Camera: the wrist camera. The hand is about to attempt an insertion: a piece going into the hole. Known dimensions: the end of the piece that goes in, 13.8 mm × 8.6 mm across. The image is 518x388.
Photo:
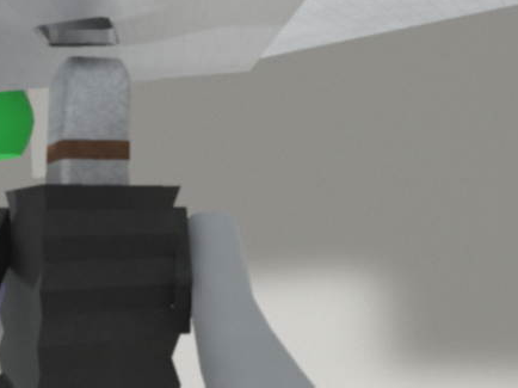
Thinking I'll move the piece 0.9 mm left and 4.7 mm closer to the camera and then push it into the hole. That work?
No. Swing the piece's back end 5 deg right and 2 deg farther from the camera, pivoting on its tip. Turn it 23 deg counterclockwise, as seen from its back end. Then make that move, and slide it straight in.
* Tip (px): (87, 65)
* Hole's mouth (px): (78, 34)
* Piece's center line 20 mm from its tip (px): (83, 210)
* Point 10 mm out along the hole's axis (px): (83, 109)
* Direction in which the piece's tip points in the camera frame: [-0.01, -0.98, 0.18]
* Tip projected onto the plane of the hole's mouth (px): (85, 43)
